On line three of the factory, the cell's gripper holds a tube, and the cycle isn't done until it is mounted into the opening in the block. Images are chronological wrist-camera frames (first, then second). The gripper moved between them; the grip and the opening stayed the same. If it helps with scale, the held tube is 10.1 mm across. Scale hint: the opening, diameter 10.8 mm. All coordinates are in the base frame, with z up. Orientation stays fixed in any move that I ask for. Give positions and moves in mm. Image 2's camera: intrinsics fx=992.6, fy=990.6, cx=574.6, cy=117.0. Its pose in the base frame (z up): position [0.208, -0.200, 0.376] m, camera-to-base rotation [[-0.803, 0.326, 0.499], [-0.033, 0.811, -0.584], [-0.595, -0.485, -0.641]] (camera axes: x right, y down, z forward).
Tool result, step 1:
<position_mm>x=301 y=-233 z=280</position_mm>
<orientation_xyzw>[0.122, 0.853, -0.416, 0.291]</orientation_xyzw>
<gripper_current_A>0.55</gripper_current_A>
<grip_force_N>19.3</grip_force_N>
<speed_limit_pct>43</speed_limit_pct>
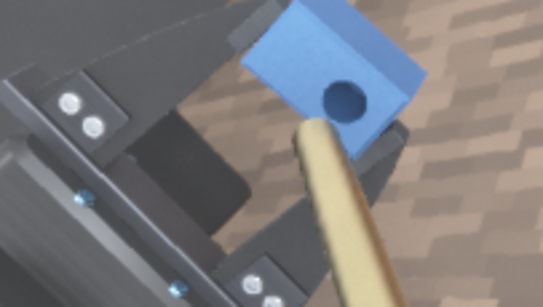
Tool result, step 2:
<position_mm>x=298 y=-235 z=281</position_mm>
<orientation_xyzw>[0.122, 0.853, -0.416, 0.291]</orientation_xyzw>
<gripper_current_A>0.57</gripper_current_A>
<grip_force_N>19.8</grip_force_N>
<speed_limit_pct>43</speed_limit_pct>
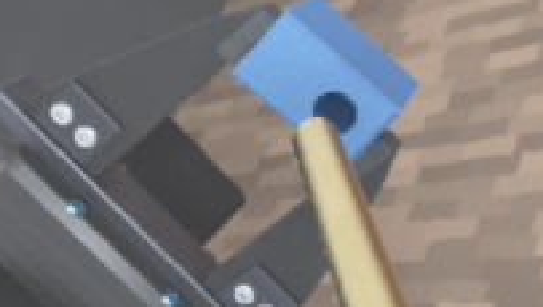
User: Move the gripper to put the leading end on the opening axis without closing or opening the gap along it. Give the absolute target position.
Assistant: x=300 y=-234 z=281

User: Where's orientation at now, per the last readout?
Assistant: [0.122, 0.853, -0.416, 0.291]
